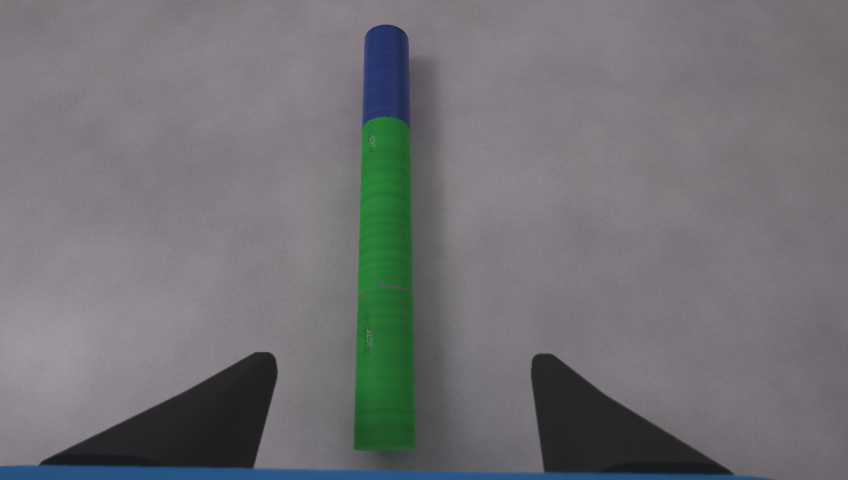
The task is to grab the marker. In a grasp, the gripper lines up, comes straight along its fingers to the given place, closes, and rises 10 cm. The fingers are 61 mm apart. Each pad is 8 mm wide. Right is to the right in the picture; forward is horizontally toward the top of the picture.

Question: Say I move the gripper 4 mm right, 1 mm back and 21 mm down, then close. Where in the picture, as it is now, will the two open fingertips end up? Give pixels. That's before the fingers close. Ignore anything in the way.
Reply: (312, 386) and (536, 388)

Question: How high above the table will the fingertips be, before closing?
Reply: 7 mm

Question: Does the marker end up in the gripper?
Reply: Yes
